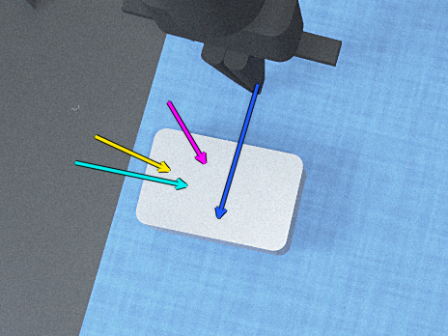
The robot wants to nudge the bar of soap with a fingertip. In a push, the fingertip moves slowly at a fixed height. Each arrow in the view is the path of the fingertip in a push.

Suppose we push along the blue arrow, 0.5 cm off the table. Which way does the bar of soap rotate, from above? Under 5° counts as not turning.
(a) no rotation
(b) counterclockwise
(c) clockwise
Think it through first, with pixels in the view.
The push goes from [257, 85] to [218, 216].
In the view, it goes mostly down.
The center of mass is at [223, 192].
The push's line passes through the center of mass.
Pushing down, through the center of mass, slides it with almost no turn.
Answer: a
